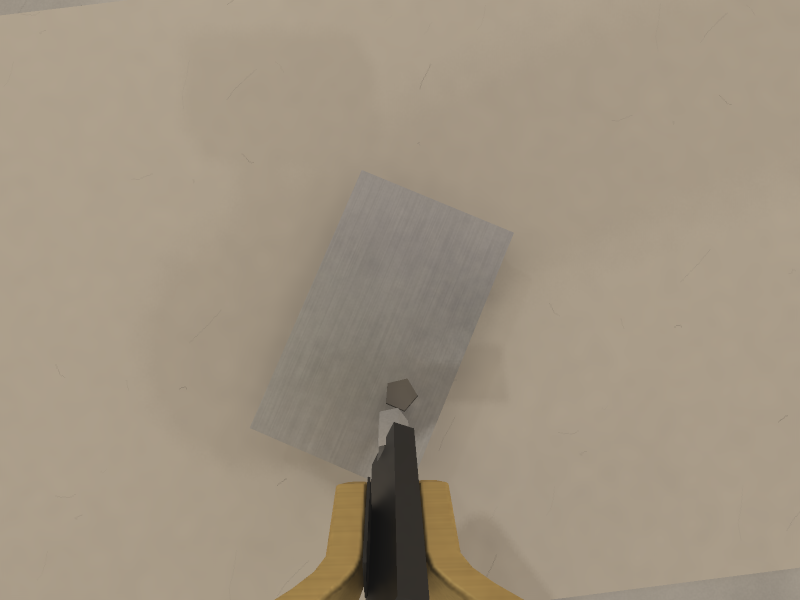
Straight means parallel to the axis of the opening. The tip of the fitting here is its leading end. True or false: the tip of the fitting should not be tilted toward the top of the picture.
True
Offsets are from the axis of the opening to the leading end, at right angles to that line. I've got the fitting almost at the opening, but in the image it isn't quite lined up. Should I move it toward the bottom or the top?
top
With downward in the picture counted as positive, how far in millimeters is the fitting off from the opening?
+5.6 mm
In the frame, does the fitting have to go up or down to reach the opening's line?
It has to go up in the frame.
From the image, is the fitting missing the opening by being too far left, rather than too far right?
Yes
